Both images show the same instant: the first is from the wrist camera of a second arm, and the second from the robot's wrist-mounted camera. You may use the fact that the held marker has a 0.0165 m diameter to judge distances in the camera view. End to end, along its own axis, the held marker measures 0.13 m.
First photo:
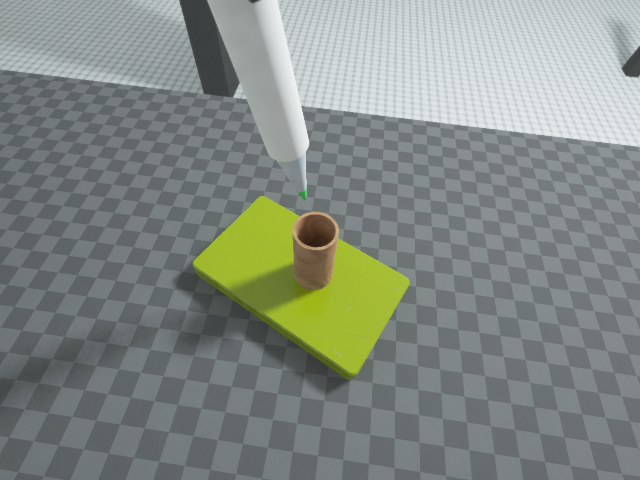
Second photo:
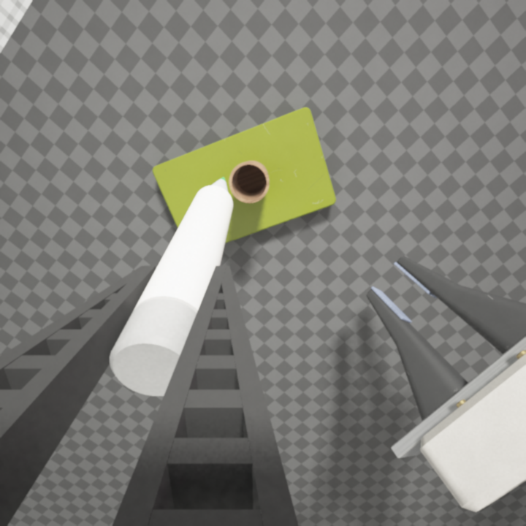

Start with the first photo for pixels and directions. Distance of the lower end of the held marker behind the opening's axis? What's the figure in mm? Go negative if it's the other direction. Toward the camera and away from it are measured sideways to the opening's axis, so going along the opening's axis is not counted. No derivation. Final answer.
12.3

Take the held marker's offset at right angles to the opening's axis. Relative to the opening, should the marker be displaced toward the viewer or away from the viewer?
Toward the viewer

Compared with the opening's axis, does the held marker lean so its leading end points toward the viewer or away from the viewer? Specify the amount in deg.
8° away

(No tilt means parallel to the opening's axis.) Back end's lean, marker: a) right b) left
b
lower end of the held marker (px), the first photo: (304, 199)
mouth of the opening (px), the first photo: (315, 230)
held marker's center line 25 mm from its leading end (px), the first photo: (294, 167)
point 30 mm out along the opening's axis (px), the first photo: (318, 189)
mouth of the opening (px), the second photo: (249, 182)
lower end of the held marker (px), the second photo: (223, 178)
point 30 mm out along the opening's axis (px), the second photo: (246, 187)
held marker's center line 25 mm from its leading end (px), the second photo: (217, 193)
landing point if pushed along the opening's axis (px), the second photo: (225, 177)
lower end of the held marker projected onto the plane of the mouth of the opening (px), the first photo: (304, 210)

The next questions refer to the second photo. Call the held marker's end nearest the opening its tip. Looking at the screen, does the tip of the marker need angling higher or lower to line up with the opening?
Lower
